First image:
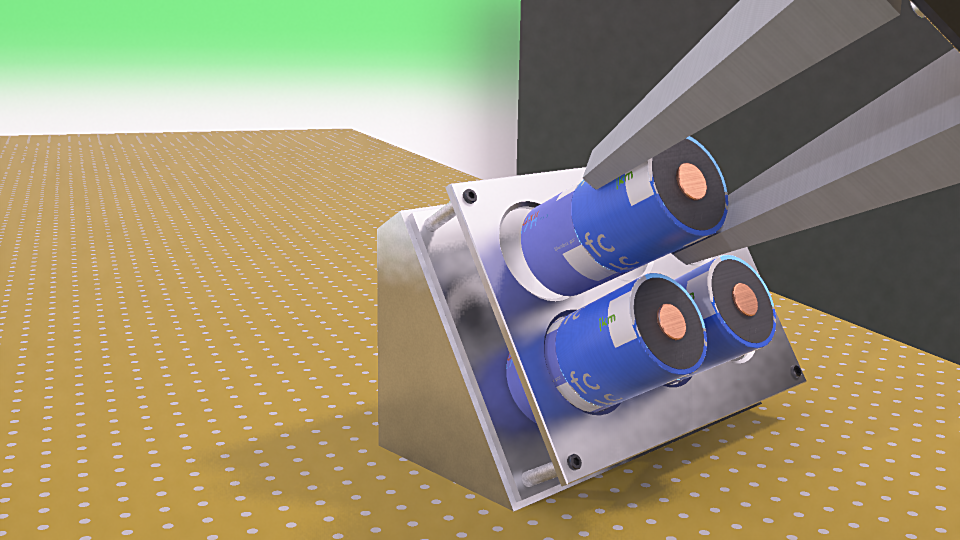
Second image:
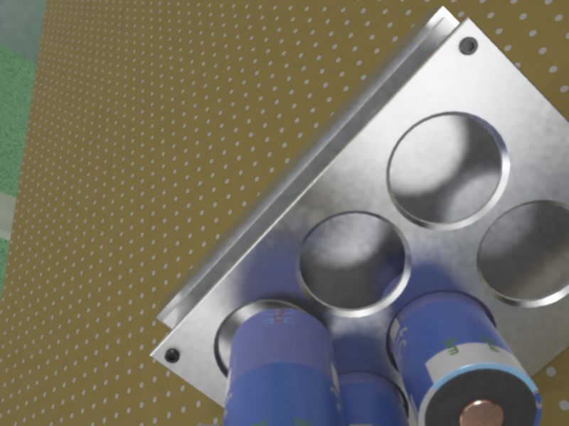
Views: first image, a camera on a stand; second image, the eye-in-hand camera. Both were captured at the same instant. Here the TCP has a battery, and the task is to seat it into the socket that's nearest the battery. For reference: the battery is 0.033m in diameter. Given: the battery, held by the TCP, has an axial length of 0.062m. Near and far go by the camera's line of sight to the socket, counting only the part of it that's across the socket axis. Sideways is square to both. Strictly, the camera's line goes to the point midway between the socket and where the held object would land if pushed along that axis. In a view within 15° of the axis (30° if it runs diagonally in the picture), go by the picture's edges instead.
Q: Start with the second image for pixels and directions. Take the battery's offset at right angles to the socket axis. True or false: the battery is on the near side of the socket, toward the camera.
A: True
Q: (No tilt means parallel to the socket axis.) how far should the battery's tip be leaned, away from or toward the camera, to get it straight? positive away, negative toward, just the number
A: +4.6°
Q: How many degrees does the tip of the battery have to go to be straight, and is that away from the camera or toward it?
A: 4.6°, away from the camera
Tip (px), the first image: [559, 249]
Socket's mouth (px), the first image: [542, 250]
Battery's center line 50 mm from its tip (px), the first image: [663, 196]
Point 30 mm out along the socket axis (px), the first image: [601, 213]
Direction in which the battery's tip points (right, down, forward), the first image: [-0.57, 0.31, 0.76]
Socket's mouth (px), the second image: [269, 348]
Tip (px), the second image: [281, 350]
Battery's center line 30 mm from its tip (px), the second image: [283, 418]
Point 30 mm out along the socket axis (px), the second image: [267, 408]
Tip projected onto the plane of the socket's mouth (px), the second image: [281, 344]
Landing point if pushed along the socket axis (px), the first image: [552, 254]
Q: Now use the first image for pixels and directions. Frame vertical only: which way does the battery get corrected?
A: Toward the top
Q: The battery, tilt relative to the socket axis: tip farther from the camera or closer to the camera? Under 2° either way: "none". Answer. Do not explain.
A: Farther
